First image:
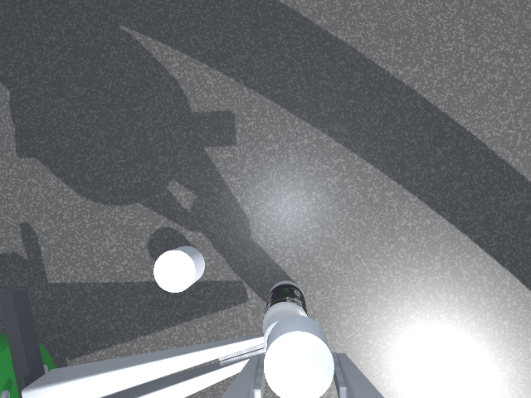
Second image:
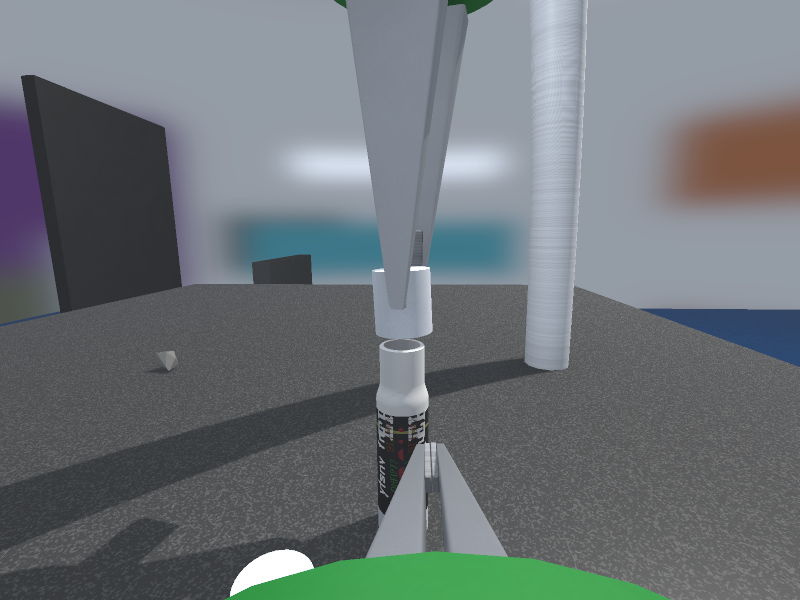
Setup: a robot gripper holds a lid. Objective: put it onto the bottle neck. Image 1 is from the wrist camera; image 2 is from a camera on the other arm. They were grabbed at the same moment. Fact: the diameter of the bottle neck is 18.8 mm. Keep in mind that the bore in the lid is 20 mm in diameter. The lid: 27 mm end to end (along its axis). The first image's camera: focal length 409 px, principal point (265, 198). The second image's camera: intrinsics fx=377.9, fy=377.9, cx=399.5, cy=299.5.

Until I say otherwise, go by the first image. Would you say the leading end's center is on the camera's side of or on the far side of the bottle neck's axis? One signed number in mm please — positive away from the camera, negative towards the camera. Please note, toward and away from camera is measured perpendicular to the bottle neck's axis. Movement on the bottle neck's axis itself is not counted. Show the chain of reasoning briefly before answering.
The first image: leading end at (297, 344), bottle neck at (285, 342)
The second image: leading end at (404, 331), bottle neck at (402, 344)
Let g be the gap along the axis, d the offset away from the first image's camera, and s the offset to the right in the first image
s ≈ 4.9 mm
In the first image it looks 0.6 mm out along the axis: 0.31 g + 0.95 d - 0.04 s = 0.6
In the second image it looks 5.4 mm out along the axis: 0.96 g - 0.08 d + 0.28 s = 5.4
Solving: g = 4.2 mm, d = -0.5 mm
Answer: -0.5

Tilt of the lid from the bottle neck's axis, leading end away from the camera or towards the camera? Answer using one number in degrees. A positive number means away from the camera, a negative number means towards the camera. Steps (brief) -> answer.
Leading end at (297, 344)
20 mm back along its center line: (298, 360)
If it were straight, that would be at (298, 363)
The difference has a component of 2.6 px towards the camera
At about 2.78 px/mm, that's 2.6 / 2.78 = 0.9 mm
Its back end leans asin(0.9 / 20) = 3° that way, so its leading end points away from the camera
Answer: 3

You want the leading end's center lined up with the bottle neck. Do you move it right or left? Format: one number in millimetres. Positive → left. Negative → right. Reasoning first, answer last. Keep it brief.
Leading end at (297, 344), bottle neck at (285, 342)
Gap along the axis ≈ 4.2 mm
Pushed straight on, it lands at (297, 341)
Its miss has a component of 11.7 px right
Scale that way ≈ 2.37 px/mm
Offset = 11.7 / 2.37 = 4.9 mm
Answer: 4.9
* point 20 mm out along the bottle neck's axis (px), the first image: (285, 360)
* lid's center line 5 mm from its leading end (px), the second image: (403, 320)
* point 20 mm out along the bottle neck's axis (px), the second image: (401, 297)
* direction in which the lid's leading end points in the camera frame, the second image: [0.05, 0.99, 0.16]
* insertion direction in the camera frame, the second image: [0.01, 0.98, 0.17]
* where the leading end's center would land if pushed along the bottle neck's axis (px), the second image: (404, 341)

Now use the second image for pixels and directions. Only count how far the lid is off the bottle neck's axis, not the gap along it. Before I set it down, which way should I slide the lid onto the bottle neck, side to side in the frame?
Left

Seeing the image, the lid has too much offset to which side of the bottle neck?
The right
